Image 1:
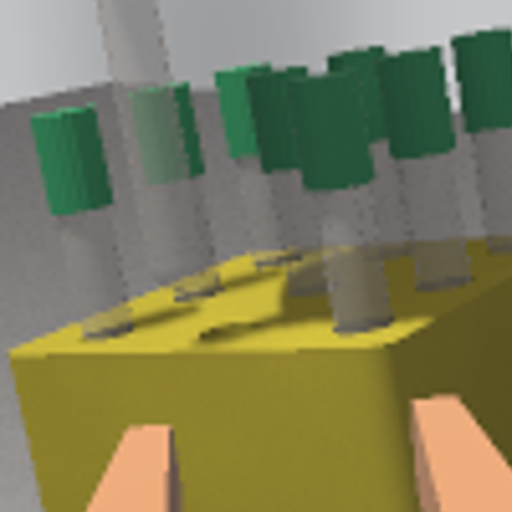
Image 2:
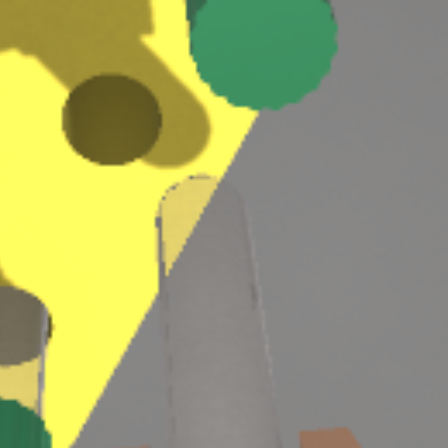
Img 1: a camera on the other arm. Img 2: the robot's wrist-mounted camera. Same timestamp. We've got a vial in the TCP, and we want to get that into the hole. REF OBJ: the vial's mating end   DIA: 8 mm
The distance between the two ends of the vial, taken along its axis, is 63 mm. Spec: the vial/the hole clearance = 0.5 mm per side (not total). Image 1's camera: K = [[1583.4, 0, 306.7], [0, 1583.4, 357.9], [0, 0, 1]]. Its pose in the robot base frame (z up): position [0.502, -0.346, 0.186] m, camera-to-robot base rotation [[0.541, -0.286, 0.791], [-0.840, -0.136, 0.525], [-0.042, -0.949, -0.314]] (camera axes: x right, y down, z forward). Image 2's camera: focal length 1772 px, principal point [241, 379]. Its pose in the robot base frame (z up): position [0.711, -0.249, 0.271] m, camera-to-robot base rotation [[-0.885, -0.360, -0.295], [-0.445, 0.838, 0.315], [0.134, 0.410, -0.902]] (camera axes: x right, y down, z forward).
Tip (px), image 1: [183, 289]
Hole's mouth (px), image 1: [229, 329]
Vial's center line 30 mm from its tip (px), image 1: [141, 79]
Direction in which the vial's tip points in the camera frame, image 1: [0.17, 0.96, 0.23]
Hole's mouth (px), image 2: [111, 120]
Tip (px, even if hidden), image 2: [200, 200]
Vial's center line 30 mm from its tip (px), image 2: [218, 386]
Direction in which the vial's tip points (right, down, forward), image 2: [-0.06, -0.54, 0.84]
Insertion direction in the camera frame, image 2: [-0.06, -0.54, 0.84]
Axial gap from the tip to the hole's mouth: 8.4 mm
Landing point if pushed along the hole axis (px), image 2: [196, 159]
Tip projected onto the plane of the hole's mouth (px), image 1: [194, 346]
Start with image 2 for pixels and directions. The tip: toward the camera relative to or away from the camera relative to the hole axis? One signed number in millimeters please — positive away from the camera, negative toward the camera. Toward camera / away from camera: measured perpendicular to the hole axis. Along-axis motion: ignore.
4.2
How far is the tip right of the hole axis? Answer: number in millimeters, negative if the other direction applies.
7.5
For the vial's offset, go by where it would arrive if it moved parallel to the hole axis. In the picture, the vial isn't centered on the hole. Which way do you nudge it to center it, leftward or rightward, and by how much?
Leftward, 7.5 mm
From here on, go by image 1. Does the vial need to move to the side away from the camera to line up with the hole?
Yes
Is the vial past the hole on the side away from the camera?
No
